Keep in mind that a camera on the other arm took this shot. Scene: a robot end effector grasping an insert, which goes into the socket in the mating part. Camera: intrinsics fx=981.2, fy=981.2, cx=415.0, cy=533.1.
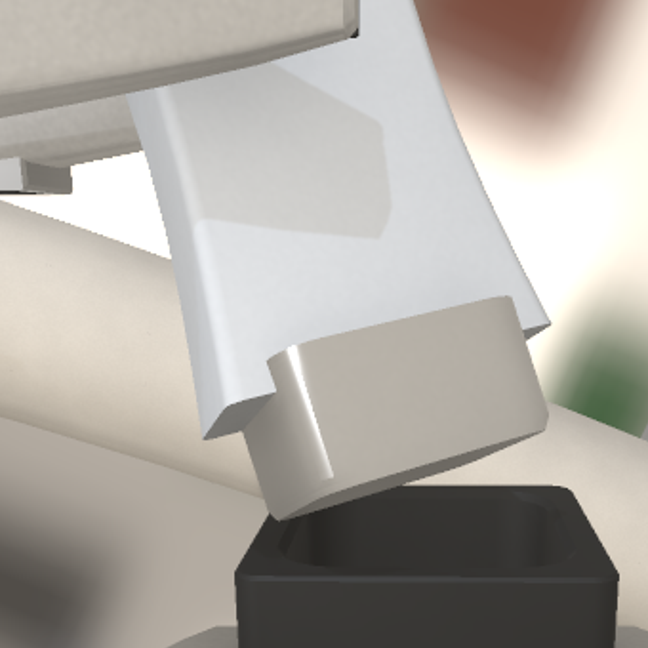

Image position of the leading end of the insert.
(405, 477)
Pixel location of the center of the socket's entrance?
(426, 523)
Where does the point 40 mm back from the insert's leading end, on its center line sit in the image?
(288, 112)
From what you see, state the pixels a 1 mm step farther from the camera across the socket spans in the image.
2.5
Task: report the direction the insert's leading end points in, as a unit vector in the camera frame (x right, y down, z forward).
[0.31, 0.95, 0.01]
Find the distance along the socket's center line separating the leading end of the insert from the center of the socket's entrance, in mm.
6.8 mm
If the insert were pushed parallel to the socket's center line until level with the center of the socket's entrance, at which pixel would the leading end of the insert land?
(405, 539)
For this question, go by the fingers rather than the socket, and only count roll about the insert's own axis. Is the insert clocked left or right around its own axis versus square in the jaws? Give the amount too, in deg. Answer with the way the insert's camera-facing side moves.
right, 27°
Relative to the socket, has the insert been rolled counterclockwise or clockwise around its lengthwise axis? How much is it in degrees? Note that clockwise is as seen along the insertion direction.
counterclockwise, 24°
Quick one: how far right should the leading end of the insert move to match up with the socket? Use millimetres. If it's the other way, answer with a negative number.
+2.3
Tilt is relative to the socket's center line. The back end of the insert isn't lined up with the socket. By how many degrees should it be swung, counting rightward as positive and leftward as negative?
+18°
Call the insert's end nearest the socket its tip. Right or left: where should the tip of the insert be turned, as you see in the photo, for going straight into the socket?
left
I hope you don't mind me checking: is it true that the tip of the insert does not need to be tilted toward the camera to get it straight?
Yes
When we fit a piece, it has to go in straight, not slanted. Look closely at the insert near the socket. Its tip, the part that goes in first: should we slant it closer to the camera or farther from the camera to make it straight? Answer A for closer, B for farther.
B
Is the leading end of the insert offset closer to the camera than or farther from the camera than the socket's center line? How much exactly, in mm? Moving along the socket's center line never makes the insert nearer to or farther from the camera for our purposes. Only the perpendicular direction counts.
closer, 6.3 mm
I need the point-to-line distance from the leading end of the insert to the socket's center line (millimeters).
6.7 mm
